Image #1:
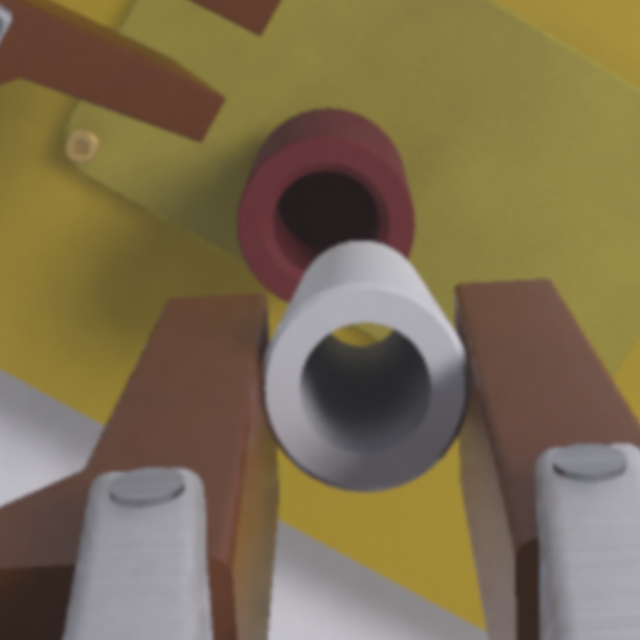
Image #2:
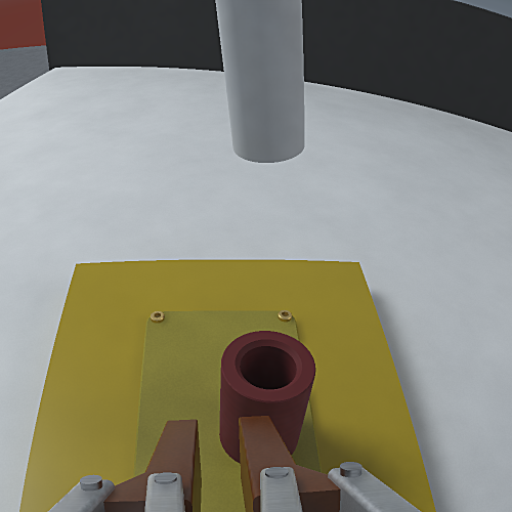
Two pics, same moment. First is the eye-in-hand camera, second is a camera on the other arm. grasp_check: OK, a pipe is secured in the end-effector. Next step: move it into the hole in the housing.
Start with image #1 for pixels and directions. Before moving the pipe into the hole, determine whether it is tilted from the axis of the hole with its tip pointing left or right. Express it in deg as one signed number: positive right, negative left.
0
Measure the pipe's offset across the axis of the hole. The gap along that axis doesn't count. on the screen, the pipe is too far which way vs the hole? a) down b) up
b
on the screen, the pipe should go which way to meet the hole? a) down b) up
a
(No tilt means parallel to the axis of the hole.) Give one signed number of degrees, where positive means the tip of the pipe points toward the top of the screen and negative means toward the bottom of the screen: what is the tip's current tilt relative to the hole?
-9
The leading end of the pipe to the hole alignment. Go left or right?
left
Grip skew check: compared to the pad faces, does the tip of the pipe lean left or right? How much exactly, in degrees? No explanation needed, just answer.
0°
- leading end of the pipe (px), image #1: (361, 305)
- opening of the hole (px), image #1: (326, 225)
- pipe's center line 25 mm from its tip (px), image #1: (362, 323)
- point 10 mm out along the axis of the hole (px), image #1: (325, 236)
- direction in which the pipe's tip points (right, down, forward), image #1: [-0.04, -0.02, 1.00]
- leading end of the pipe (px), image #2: (268, 144)
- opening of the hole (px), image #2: (268, 363)
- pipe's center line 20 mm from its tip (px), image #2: (263, 67)
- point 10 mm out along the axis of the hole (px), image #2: (271, 343)
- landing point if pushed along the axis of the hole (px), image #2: (249, 358)
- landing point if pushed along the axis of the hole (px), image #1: (356, 202)
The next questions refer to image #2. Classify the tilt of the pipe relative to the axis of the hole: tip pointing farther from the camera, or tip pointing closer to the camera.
farther
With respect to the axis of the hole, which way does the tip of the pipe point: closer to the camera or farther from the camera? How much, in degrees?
6° farther
